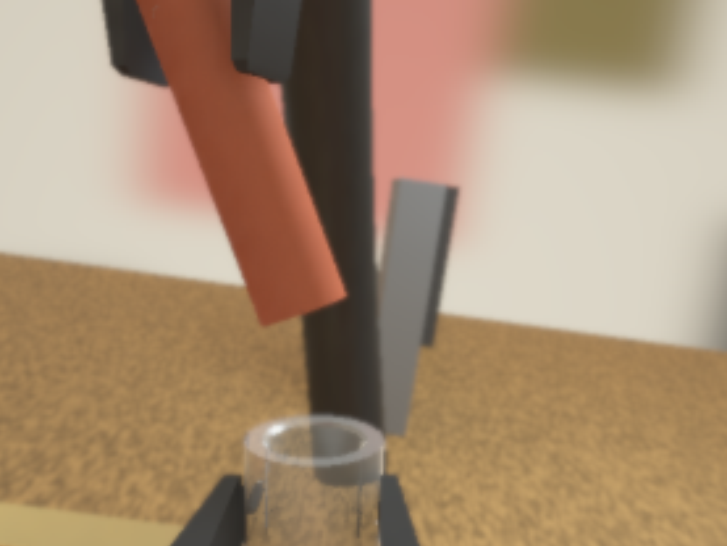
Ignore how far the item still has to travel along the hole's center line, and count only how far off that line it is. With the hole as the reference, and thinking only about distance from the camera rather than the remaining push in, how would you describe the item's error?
Closer to the camera than the target

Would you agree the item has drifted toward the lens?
Yes

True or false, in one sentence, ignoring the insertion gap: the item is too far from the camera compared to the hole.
False, it is not too far from the camera.

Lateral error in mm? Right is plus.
-3.2 mm

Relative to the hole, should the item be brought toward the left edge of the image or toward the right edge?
It should be brought toward the right edge.

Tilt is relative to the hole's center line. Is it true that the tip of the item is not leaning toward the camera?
No

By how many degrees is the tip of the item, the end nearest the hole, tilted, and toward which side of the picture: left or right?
21° to the right

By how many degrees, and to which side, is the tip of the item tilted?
21° to the right

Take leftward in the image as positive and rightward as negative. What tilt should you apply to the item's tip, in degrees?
21°
